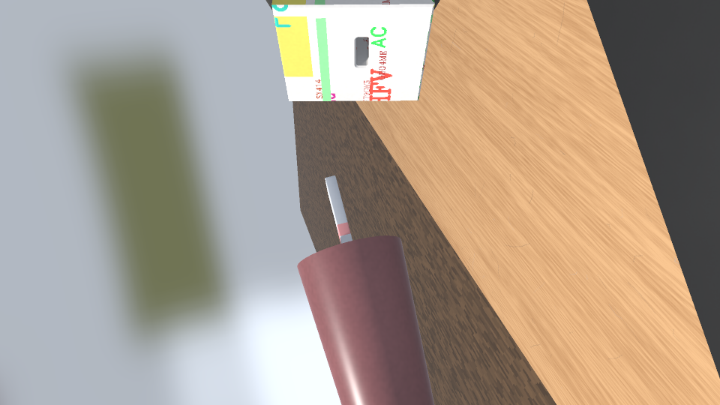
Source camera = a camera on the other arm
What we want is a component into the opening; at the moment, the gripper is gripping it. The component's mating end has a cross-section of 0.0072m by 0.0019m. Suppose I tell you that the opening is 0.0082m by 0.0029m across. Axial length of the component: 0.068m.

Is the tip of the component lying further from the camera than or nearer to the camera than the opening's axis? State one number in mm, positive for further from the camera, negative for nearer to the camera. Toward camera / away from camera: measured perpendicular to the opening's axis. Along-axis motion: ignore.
-2

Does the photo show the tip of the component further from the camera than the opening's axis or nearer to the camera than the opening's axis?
Nearer

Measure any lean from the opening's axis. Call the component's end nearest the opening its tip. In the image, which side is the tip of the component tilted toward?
Left

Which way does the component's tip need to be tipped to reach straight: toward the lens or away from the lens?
Away from the lens, by 12°.
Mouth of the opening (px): [362, 53]
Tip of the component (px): [331, 183]
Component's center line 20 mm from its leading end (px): [359, 290]
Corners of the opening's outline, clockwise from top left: [356, 38], [369, 38], [368, 66], [356, 66]
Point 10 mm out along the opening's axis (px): [363, 85]
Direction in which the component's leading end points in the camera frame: [-0.25, -0.92, 0.31]
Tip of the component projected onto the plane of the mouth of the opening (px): [334, 45]
